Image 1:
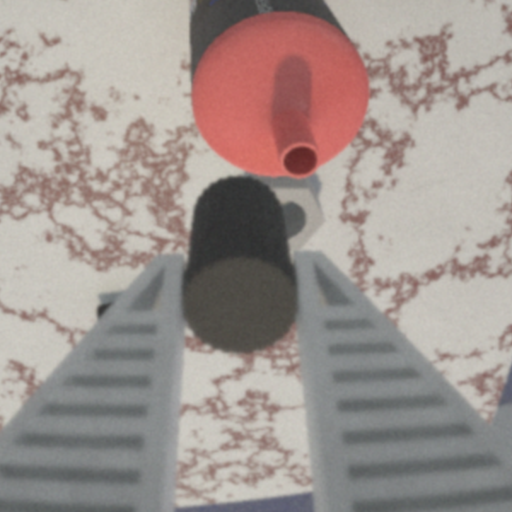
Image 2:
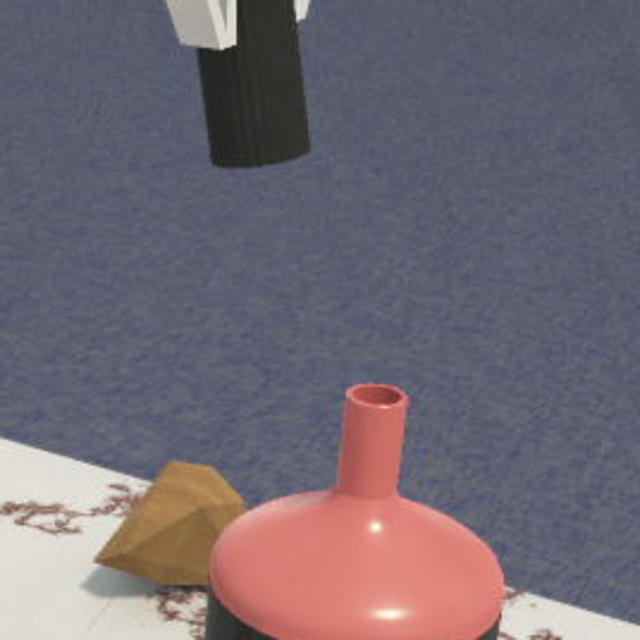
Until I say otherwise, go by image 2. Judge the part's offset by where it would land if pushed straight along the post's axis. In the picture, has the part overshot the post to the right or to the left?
It has overshot to the left.

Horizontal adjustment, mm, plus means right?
24.6 mm

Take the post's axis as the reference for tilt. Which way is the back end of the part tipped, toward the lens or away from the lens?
Away from the lens

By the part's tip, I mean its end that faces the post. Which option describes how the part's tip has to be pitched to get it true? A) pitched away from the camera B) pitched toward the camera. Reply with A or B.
A

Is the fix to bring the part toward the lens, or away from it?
Away from the lens, 8.6 mm.

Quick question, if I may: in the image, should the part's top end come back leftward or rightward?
It should come back 12° rightward.

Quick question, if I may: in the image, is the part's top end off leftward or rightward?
It is off 12° leftward.
